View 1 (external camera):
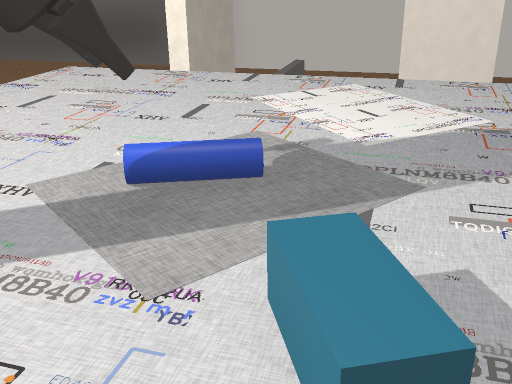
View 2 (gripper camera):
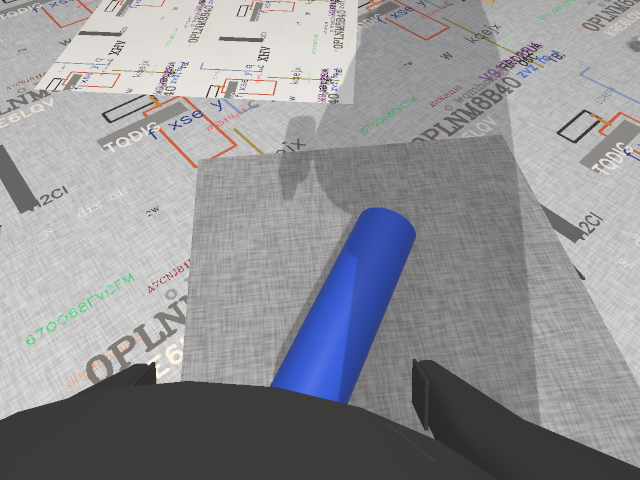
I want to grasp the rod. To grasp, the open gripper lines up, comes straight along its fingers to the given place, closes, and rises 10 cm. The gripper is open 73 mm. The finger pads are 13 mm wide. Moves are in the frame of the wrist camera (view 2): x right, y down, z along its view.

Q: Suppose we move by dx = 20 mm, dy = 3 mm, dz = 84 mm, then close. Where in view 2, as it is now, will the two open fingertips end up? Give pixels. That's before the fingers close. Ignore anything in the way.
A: (266, 328) and (412, 326)

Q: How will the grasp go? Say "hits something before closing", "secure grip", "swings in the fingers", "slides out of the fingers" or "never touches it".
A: slides out of the fingers

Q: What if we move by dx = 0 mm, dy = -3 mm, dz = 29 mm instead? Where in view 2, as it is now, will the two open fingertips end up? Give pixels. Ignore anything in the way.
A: (190, 345) and (393, 343)

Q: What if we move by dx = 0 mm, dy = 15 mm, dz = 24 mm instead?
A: (185, 402) and (395, 399)
